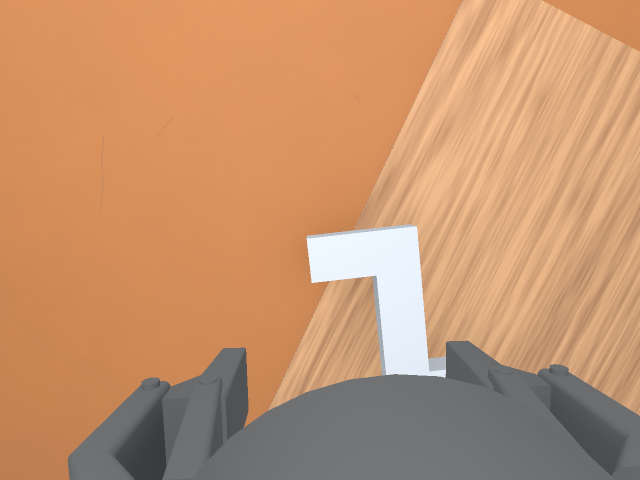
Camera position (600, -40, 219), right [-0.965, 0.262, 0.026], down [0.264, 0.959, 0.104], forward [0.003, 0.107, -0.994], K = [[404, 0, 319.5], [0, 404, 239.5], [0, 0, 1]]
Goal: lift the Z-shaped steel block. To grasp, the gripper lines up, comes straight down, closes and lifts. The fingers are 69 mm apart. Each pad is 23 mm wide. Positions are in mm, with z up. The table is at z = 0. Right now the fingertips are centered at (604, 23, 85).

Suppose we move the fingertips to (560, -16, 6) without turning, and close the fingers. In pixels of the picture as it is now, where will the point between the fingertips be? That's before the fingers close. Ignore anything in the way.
(394, 222)

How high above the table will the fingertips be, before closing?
6 mm

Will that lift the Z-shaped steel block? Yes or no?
No

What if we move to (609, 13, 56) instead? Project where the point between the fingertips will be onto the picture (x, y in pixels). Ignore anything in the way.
(322, 328)

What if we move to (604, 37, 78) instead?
(354, 402)
